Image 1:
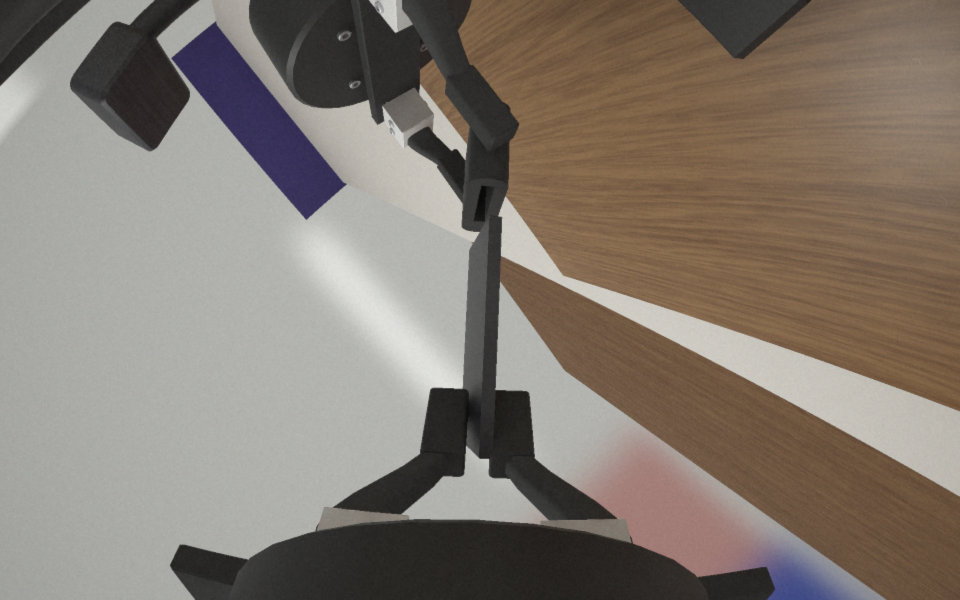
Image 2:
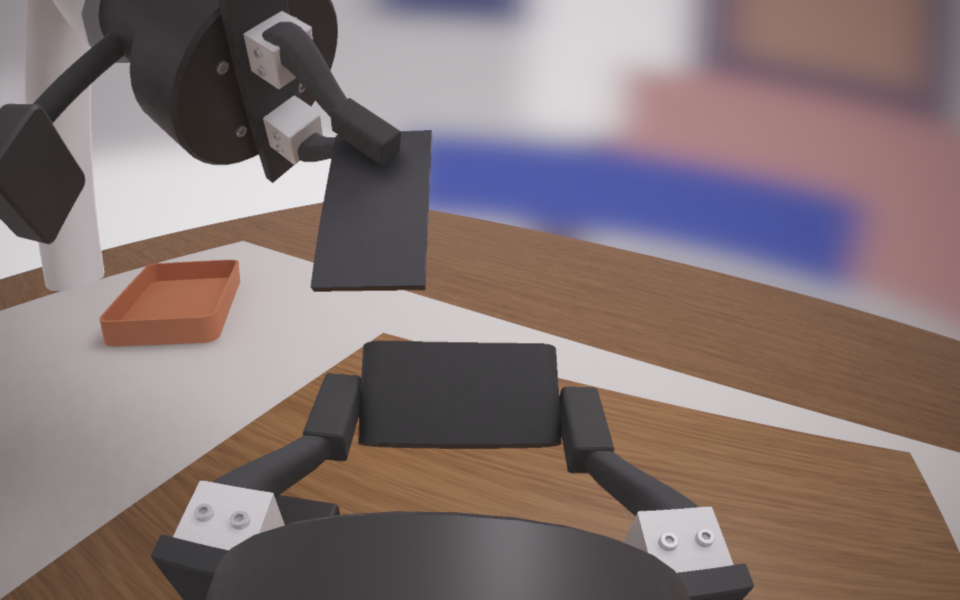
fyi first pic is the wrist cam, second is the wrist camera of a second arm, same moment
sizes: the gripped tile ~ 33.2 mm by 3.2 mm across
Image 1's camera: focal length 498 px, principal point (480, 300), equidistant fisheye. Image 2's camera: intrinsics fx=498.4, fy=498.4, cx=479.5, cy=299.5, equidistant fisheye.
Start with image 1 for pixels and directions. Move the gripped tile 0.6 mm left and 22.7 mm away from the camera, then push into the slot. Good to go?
Not yet. Turn the gripped tile 5 deg counterclockwise, as seen from its rear end. Then make that move, and push it straight in.

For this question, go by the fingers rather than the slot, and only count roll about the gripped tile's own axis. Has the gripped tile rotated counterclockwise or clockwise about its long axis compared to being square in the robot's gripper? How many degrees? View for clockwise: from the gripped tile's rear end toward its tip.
Clockwise, 10 deg
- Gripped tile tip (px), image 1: (483, 234)
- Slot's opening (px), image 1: (483, 205)
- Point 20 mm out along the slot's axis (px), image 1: (480, 265)
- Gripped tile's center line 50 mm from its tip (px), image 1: (475, 420)
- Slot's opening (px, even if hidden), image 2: (446, 348)
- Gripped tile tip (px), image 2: (366, 289)
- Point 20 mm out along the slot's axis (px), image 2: (447, 281)
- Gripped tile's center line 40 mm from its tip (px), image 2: (378, 175)
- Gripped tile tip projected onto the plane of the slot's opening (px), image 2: (362, 345)
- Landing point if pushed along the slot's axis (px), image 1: (486, 178)
